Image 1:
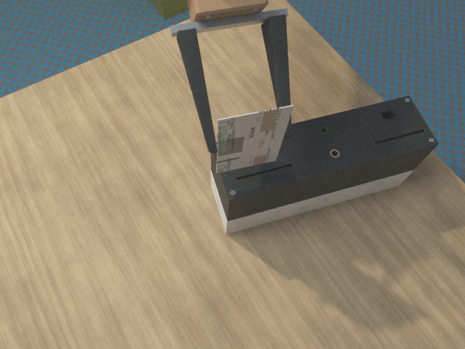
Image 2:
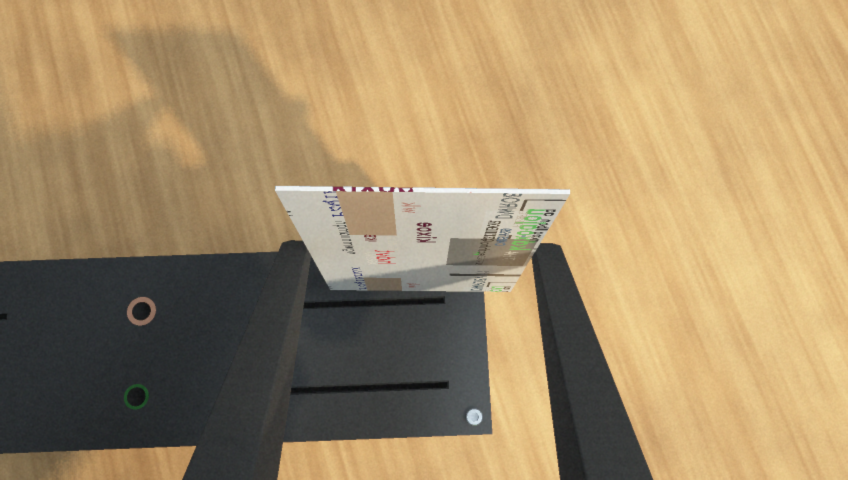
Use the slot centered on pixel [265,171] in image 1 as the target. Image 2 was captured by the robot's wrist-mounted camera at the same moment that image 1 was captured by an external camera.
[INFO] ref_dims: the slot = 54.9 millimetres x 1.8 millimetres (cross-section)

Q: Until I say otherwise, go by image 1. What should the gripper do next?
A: Swing the gripped plastic card's rear end 2° away from the camera, pivoting on its leading end. Turn it 3° counterclockwise, as seen from its rear end. Shift the gripped plastic card 17.3 mm right and 9.6 mm away from the camera. Then slide it straight in.
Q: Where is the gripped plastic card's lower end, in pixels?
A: (246, 166)
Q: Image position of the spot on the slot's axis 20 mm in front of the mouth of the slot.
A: (267, 161)
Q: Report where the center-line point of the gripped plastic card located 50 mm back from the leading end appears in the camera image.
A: (251, 138)
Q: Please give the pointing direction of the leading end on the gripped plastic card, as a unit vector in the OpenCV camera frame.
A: [-0.04, 0.41, 0.91]
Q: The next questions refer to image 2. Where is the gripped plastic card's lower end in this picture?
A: (420, 289)
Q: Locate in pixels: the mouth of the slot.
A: (360, 303)
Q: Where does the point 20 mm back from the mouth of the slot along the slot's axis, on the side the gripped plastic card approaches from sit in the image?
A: (354, 292)
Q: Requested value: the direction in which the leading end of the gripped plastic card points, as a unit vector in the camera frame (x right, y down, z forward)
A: [-0.01, 0.28, 0.96]
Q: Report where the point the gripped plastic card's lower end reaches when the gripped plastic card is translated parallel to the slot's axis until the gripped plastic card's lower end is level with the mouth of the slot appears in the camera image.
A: (420, 300)
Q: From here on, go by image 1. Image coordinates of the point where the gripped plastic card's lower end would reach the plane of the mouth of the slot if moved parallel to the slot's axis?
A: (244, 176)
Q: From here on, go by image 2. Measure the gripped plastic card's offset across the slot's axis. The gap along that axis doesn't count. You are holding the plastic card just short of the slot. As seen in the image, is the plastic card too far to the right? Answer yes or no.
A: Yes
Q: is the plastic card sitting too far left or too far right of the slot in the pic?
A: too far right
